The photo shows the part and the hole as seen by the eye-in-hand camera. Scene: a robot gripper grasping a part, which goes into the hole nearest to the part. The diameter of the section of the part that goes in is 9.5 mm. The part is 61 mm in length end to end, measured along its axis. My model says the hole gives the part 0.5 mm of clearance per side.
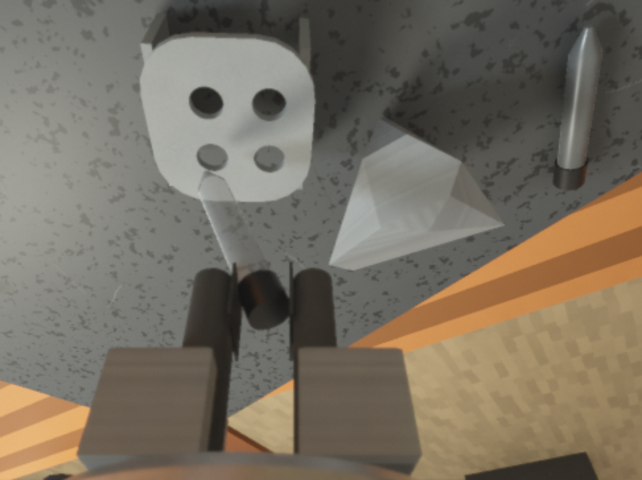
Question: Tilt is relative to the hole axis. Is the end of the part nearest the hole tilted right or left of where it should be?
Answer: left
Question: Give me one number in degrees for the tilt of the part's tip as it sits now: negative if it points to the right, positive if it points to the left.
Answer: +21°
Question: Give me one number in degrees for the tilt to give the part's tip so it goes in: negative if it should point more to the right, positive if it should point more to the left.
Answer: -21°
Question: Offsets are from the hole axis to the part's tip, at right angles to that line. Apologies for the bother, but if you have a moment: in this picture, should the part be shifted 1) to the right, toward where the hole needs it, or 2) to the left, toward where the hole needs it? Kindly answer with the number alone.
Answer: 1
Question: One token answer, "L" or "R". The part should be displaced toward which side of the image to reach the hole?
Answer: R
